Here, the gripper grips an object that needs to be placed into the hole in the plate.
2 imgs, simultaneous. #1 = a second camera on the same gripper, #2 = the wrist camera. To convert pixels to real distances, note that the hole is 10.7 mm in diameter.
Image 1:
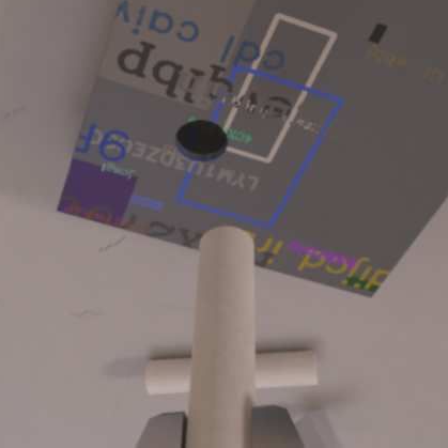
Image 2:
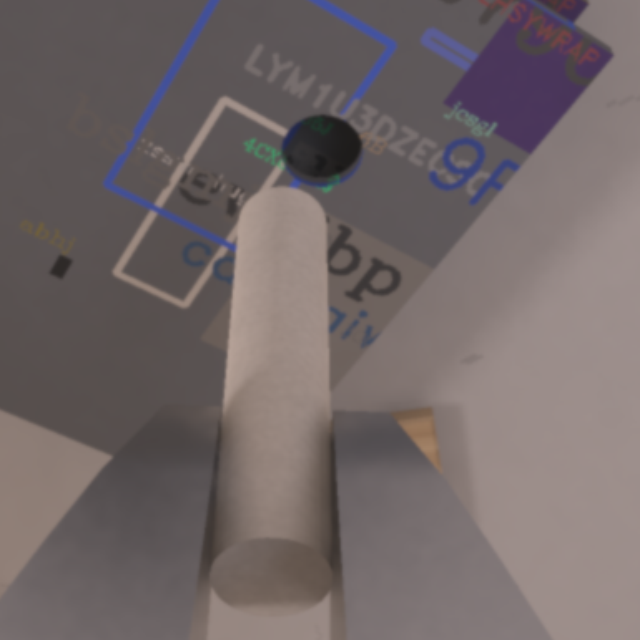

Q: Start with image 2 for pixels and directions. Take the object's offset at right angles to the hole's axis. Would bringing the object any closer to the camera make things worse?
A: Yes
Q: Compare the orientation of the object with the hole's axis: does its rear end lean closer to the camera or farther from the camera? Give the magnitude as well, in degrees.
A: farther, 0.5°
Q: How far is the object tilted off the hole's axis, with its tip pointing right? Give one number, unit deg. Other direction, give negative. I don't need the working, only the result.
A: 0.4
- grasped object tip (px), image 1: (226, 245)
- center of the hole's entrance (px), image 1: (201, 141)
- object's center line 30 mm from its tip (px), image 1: (222, 392)
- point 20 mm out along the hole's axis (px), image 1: (195, 209)
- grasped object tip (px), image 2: (282, 224)
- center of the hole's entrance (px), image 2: (322, 151)
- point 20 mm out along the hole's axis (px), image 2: (324, 237)
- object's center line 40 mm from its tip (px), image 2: (274, 487)
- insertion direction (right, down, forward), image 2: [0.00, -0.64, 0.77]
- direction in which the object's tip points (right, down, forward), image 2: [0.01, -0.65, 0.76]
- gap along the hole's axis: 0.0250 m
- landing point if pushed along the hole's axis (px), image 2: (284, 116)
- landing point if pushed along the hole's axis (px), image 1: (230, 157)
